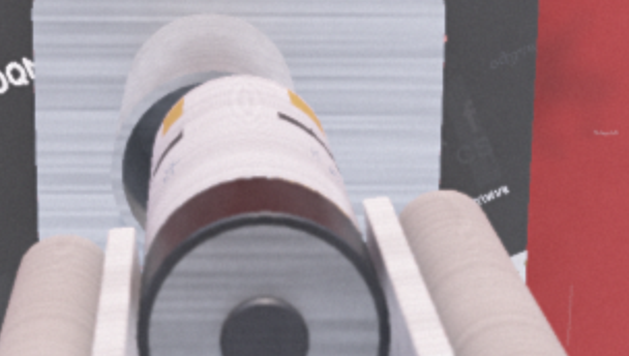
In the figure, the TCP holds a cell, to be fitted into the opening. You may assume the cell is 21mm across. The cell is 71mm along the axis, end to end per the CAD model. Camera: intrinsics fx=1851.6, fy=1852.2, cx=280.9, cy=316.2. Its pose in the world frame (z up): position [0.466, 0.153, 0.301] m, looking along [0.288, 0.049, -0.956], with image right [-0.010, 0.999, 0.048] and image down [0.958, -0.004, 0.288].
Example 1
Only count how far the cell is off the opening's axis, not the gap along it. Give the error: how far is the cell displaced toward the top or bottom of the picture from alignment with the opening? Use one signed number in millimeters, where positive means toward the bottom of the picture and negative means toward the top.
-2.1 mm

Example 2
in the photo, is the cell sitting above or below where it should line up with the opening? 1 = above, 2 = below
1

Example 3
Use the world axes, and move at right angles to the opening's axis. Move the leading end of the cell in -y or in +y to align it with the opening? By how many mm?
3.2 mm -y

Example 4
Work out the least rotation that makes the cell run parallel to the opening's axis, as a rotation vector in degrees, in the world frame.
[0, 0, 0]

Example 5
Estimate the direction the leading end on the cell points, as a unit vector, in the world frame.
[0.00, 0.00, -1.00]

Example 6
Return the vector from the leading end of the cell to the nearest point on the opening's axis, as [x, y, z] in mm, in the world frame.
[2.2, -3.2, 0.0]

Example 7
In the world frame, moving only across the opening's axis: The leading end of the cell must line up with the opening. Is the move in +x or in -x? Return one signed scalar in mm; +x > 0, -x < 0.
2.2

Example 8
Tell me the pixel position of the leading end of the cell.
(241, 163)

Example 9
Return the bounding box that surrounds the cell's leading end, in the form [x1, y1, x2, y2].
[153, 75, 329, 248]

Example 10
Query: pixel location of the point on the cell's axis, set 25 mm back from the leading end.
(247, 211)

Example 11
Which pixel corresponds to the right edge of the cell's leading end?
(329, 162)

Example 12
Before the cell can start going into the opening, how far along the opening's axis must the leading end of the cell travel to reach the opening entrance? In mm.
Can't tell exactly when looking along the axis: roughly 0 to 13 mm. A side view would settle it.

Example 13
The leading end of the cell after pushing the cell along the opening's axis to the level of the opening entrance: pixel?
(240, 155)

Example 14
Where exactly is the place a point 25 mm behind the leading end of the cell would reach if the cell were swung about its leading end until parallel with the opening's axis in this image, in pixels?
(247, 212)
